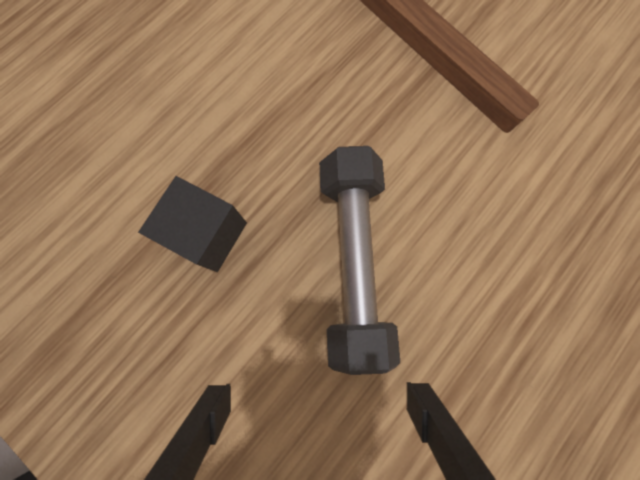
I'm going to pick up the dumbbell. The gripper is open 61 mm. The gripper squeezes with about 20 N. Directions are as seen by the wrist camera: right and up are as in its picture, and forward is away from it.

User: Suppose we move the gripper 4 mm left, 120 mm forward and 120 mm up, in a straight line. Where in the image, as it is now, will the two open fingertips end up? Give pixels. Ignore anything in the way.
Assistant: [271, 149] and [356, 149]

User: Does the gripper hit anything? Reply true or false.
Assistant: false

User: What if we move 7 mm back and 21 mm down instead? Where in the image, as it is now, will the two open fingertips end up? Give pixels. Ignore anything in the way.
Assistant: [224, 472] and [412, 470]

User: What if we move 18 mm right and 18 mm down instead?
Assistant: [281, 447] and [456, 445]

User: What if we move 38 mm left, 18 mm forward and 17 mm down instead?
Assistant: [150, 418] and [301, 416]

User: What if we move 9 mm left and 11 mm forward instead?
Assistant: [216, 383] and [376, 382]
